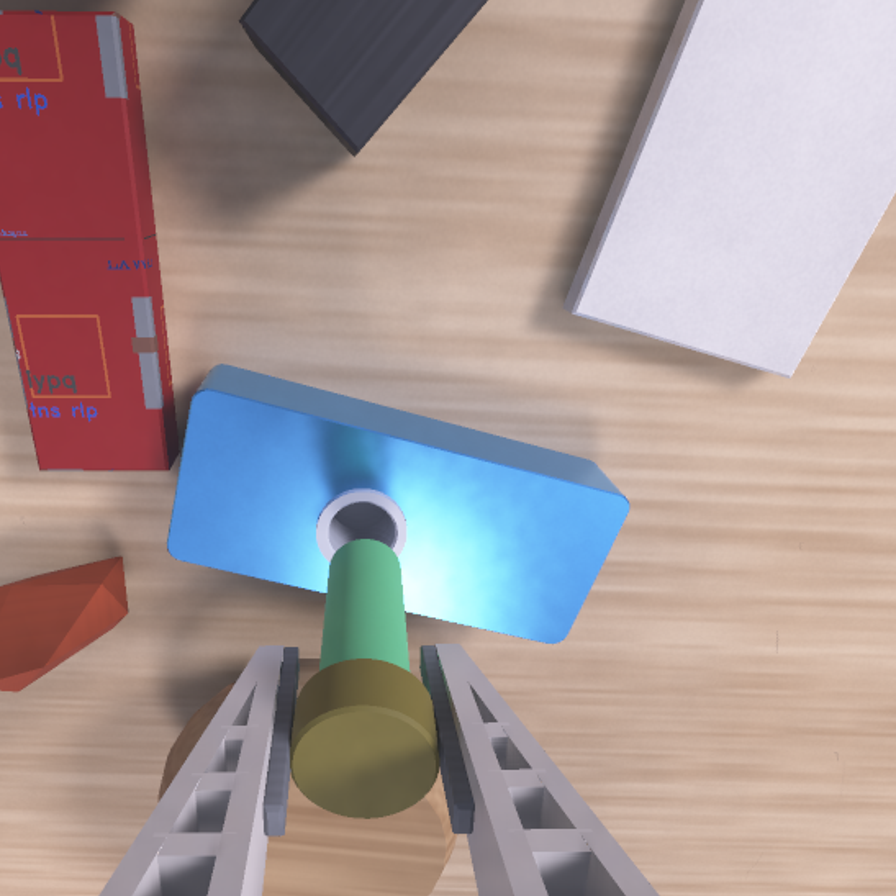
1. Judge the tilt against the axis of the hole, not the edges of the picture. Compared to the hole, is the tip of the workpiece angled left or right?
Right.
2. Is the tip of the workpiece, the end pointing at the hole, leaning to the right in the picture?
Yes
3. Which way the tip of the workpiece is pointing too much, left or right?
It points too much to the right.
